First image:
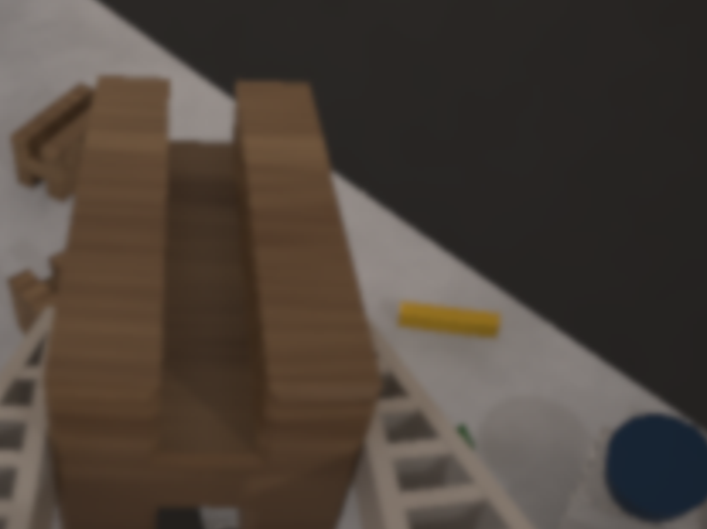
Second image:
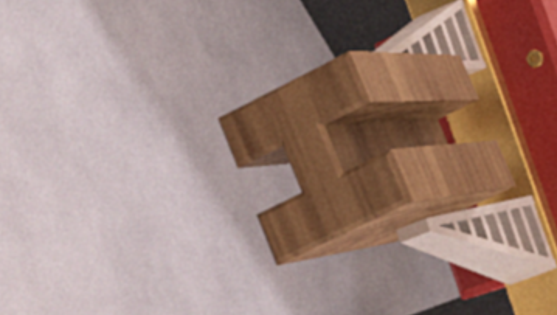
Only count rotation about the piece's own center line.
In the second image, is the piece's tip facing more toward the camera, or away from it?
Toward
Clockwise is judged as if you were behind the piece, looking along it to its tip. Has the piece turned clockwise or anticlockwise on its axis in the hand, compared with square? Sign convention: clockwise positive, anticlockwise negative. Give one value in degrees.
4
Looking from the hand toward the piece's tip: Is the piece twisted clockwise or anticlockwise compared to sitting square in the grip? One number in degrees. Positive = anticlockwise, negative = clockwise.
-4
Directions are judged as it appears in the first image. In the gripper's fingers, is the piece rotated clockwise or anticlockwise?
Clockwise
